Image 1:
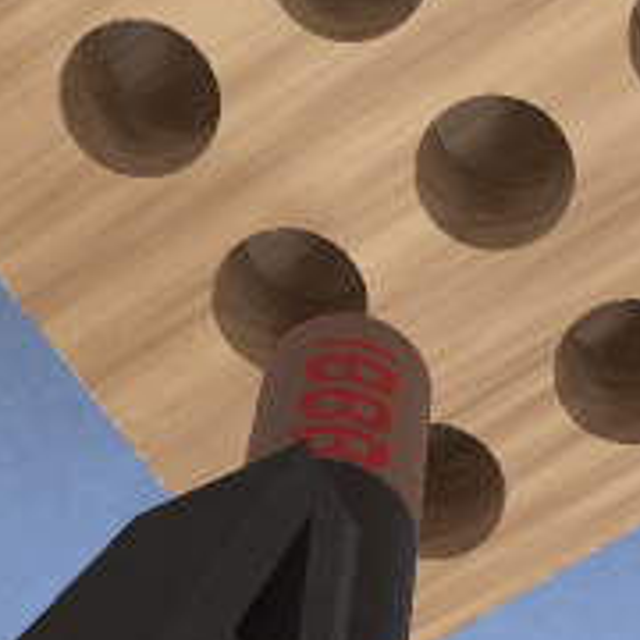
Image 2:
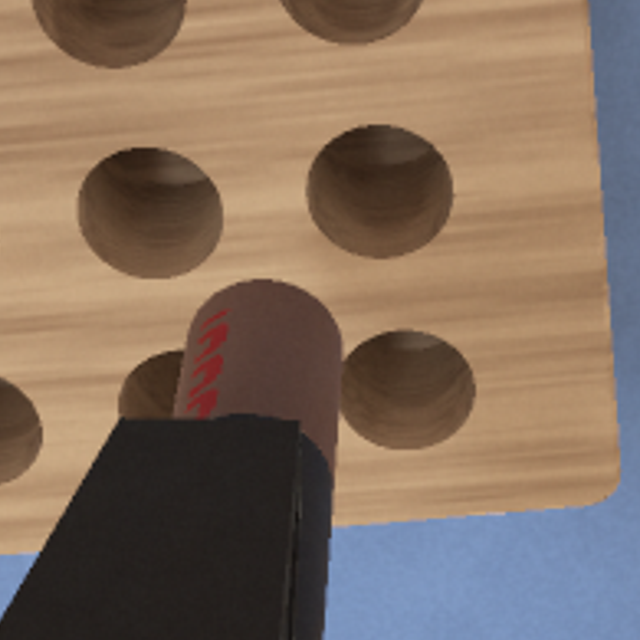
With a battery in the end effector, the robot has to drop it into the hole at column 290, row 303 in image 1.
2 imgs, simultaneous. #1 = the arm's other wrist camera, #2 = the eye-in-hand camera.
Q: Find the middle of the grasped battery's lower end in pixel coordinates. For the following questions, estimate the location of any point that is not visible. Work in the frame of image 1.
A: (347, 387)
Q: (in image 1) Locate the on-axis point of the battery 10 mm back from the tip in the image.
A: (335, 464)
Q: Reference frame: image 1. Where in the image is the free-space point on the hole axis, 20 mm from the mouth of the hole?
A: (252, 417)
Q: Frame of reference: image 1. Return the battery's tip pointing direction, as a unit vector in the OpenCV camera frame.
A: [0.01, -0.55, 0.84]
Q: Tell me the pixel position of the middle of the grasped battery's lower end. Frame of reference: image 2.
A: (265, 348)
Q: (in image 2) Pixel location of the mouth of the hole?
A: (379, 192)
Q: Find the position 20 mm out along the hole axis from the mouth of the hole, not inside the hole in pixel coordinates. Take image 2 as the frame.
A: (373, 329)
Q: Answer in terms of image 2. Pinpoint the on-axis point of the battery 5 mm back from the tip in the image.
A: (260, 382)
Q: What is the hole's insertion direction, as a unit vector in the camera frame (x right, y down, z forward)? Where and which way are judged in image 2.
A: [0.01, -0.61, 0.79]
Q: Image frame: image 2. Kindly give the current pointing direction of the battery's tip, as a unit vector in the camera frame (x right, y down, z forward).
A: [0.01, -0.55, 0.84]
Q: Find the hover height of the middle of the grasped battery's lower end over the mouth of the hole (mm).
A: 22.6 mm
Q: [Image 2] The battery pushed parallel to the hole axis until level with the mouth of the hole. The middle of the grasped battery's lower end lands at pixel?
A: (282, 192)
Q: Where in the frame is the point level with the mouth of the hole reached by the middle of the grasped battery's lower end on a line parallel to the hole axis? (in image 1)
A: (380, 259)
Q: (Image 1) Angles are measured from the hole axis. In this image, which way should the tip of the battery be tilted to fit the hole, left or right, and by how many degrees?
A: Right, 2.8 degrees
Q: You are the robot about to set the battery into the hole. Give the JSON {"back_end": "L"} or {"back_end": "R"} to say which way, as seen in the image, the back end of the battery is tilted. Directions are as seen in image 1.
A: {"back_end": "R"}
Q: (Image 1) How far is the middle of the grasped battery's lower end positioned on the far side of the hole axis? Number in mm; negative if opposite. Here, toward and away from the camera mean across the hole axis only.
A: -5.0
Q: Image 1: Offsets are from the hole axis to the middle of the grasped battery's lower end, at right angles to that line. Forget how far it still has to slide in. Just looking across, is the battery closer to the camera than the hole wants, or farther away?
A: closer
